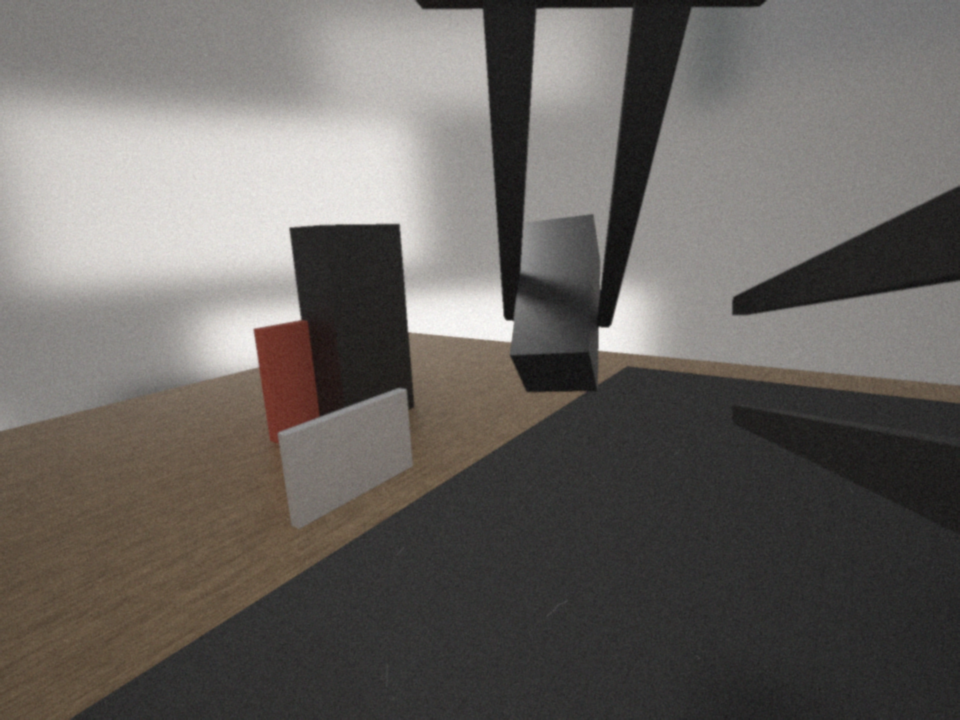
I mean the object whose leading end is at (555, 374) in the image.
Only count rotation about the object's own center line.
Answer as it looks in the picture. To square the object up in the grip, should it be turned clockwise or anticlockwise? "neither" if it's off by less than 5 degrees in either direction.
clockwise
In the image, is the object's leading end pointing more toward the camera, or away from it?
toward
